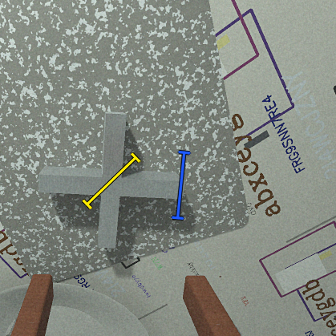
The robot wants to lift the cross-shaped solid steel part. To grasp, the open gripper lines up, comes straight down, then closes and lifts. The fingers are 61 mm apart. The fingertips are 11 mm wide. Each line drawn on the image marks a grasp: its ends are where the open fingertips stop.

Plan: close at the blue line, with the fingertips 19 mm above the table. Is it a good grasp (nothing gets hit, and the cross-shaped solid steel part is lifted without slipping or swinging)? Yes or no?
No
